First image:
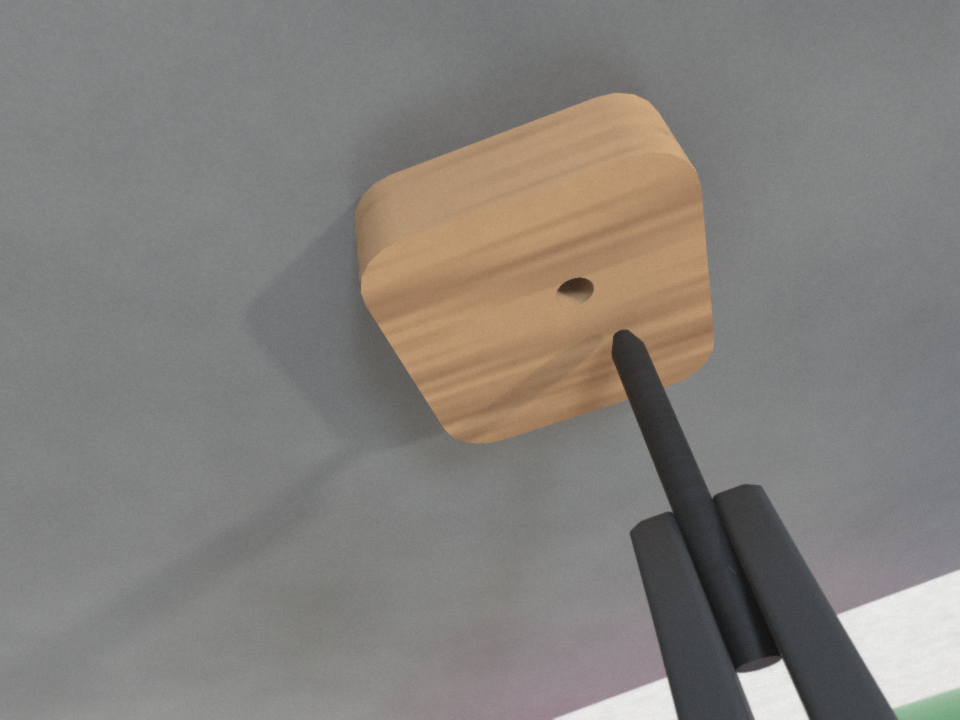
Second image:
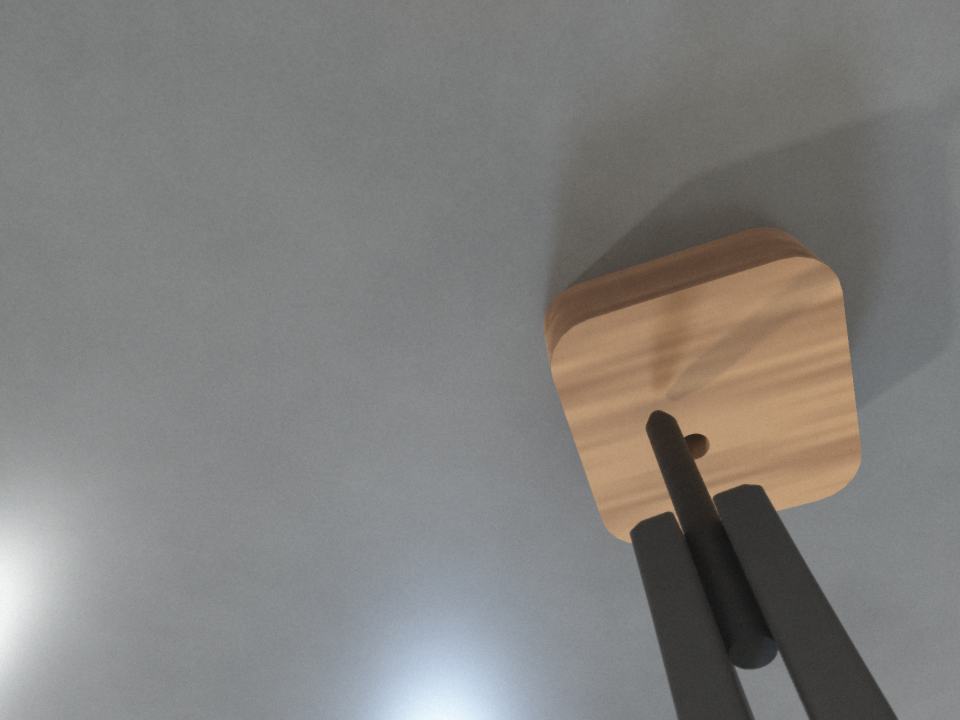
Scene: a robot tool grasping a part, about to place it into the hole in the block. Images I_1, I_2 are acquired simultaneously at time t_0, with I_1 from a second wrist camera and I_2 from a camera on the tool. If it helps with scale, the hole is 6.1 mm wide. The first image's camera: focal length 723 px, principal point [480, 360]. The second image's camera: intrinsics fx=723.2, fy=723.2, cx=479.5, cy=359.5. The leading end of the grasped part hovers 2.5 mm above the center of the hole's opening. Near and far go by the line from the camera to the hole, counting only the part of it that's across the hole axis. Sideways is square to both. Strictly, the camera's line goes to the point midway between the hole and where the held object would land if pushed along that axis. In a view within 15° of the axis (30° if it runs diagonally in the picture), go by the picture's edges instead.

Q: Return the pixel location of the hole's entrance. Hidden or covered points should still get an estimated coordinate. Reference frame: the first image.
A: [574, 292]
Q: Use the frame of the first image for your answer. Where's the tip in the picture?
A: [621, 335]
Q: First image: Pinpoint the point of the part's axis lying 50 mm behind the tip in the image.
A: [747, 638]
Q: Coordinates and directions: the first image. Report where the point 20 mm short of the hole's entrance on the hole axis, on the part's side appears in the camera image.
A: [611, 390]
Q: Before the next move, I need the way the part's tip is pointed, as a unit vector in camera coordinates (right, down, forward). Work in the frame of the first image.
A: [-0.18, -0.76, 0.62]
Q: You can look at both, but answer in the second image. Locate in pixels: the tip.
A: [657, 417]
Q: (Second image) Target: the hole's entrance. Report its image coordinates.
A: [693, 446]
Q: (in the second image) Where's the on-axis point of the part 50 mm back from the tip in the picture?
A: [744, 631]
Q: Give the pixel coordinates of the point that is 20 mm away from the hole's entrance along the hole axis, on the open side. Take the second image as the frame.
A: [725, 516]
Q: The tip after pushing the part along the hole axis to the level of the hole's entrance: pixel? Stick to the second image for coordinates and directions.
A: [654, 409]
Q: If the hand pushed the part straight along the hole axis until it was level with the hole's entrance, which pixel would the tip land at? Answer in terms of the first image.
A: [617, 324]
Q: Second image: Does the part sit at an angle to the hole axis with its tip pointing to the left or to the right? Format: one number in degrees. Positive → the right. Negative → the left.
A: 0
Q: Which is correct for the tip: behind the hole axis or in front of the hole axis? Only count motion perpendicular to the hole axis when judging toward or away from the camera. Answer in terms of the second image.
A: in front
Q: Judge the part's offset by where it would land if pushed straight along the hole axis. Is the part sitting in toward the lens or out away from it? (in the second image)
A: in
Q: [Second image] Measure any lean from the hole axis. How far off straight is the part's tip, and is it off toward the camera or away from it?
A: 2°, away from the camera
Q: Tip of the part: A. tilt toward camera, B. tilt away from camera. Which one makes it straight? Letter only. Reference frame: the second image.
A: A
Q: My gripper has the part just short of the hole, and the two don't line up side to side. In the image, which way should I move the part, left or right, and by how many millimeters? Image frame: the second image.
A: Right, 3.9 mm
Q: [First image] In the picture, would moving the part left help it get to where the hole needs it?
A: Yes
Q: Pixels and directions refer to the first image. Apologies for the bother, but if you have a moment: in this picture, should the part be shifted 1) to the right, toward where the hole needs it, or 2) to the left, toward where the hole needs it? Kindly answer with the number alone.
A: 2
